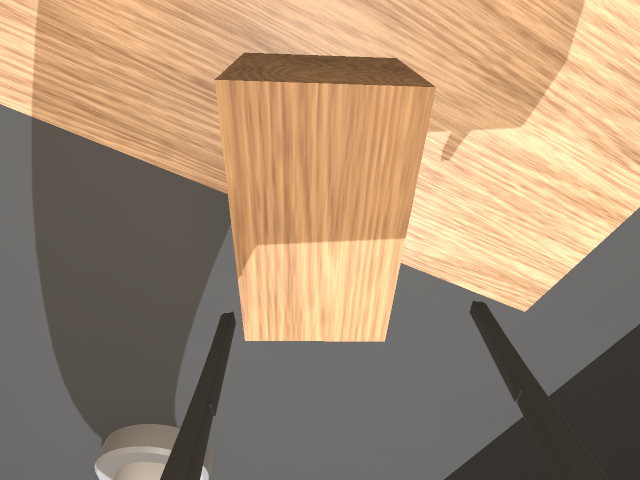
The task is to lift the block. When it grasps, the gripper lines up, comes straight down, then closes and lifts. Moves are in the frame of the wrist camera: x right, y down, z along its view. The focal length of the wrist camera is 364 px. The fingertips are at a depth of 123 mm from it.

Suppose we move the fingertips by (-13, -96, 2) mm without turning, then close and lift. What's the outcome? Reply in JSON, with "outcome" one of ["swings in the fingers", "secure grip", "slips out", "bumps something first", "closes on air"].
{"outcome": "closes on air"}
